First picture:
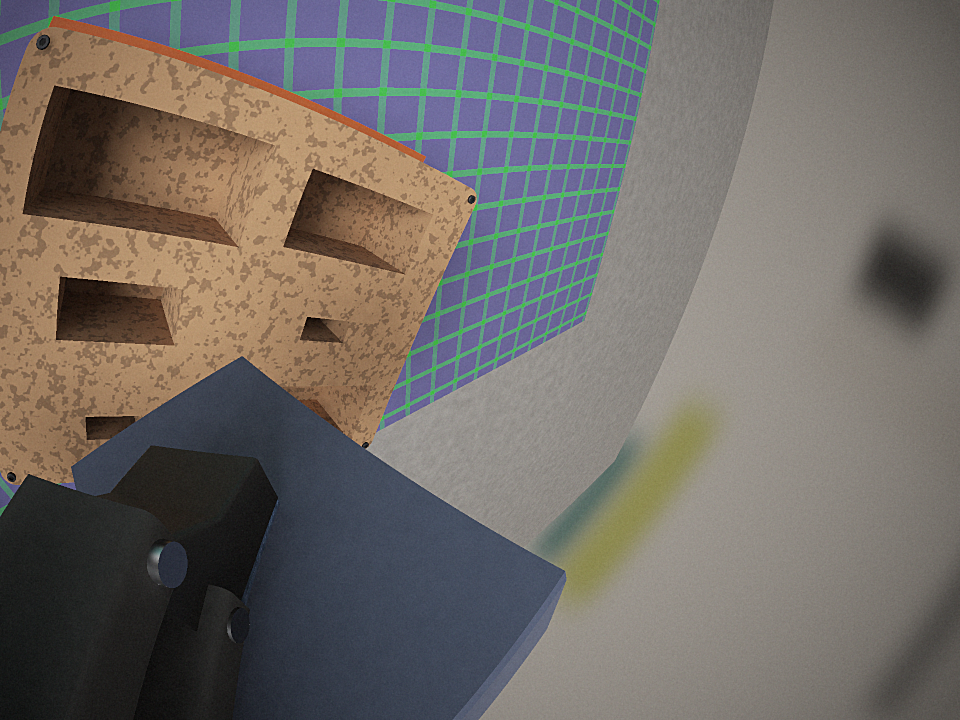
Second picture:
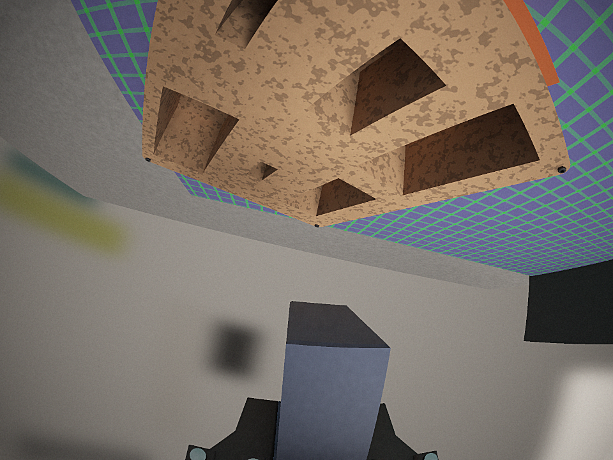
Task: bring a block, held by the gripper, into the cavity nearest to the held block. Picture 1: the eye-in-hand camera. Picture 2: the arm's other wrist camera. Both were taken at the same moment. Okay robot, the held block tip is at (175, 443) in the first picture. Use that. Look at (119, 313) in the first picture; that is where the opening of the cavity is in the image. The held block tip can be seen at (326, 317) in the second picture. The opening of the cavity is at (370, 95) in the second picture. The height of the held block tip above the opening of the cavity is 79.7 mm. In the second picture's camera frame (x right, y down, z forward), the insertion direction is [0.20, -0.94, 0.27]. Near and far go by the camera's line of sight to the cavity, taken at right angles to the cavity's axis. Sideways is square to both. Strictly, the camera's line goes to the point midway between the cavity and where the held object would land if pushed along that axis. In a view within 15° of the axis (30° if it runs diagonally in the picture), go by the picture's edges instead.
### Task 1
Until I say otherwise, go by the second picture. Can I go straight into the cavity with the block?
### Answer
Not yet. Swing the block's rear end 5 deg left and 11 deg to the near side, pivoting on its tip. Twist it 29 deg clockwise, as seen from its rear end. Shift the block 2.8 mm right and 9.0 mm to the near side. Then push it straight in.
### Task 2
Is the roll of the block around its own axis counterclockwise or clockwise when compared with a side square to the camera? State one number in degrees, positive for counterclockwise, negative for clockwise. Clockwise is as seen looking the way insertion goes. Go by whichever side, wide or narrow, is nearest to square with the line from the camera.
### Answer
-8
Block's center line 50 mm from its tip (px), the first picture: (281, 584)
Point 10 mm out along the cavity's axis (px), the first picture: (120, 325)
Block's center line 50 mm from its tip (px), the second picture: (310, 445)
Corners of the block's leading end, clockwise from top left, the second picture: (291, 300), (346, 305), (387, 344), (289, 339)
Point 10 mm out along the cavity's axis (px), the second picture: (368, 114)
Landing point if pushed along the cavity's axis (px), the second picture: (361, 109)
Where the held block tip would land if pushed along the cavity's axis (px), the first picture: (140, 306)
